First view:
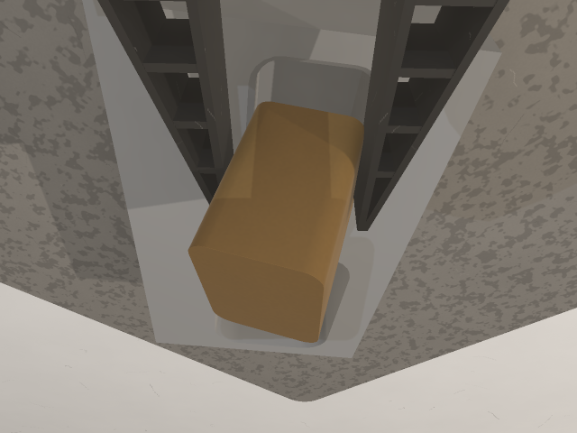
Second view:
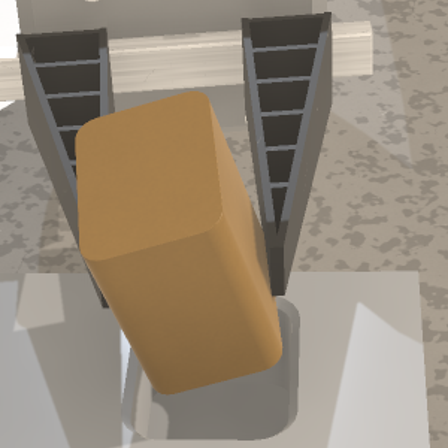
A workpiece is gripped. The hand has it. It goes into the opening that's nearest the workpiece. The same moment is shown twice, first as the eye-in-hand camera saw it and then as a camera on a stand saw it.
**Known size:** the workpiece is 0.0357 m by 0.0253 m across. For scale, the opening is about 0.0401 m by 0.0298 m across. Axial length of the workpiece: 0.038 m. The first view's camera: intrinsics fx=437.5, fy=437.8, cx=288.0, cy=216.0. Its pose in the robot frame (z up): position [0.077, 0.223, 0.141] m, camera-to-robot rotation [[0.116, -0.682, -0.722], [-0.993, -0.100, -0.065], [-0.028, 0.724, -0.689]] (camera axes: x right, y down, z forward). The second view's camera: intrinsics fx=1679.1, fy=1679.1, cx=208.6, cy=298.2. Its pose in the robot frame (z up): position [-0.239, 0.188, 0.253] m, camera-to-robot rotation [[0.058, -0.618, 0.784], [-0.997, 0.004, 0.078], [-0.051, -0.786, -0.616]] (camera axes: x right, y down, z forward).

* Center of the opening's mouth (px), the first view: [307, 136]
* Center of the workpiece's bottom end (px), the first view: [308, 163]
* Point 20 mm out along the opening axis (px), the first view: [307, 186]
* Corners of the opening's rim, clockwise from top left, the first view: [256, 59], [381, 75], [345, 195], [248, 185]
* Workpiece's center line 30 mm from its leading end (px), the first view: [271, 266]
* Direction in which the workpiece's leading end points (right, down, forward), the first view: [0.28, -0.80, 0.53]
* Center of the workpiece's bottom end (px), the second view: [210, 310]
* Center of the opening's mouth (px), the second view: [213, 363]
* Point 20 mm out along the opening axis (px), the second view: [207, 281]
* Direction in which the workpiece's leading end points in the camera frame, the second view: [0.29, 0.63, 0.72]
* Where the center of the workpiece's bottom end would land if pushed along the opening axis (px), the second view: [213, 360]
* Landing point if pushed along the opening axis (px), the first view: [308, 133]

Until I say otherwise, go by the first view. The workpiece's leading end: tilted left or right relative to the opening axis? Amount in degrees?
Right, 15.1°

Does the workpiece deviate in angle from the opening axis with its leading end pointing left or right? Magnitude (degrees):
Right, 15.1°

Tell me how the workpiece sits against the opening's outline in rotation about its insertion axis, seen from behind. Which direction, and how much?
Counterclockwise, 6.3 degrees

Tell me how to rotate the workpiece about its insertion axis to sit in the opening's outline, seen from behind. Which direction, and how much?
Clockwise, 6.3 degrees

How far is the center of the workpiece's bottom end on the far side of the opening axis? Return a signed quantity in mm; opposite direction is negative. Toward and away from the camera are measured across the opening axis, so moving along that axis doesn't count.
-0.9

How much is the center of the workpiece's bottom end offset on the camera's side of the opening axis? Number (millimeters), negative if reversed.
0.9

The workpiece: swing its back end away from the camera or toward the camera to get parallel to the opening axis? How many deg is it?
Toward, 9.3°

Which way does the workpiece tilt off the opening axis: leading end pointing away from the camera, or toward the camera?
Toward
